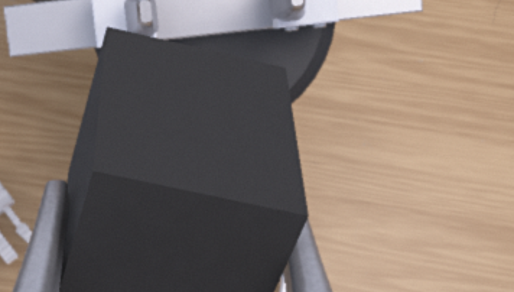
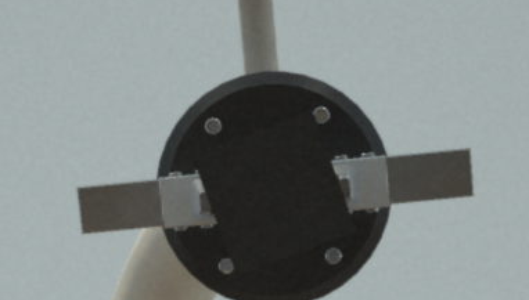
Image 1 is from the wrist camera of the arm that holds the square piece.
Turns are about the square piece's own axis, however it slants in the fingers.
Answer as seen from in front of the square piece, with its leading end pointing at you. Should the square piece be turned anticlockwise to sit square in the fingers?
no

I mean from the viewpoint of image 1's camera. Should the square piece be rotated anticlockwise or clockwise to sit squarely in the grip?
anticlockwise

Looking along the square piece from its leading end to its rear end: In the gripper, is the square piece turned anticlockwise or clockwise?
anticlockwise

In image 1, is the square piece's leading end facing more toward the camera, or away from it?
away

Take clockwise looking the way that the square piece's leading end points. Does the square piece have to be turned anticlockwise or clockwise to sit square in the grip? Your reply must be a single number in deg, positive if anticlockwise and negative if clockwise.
15
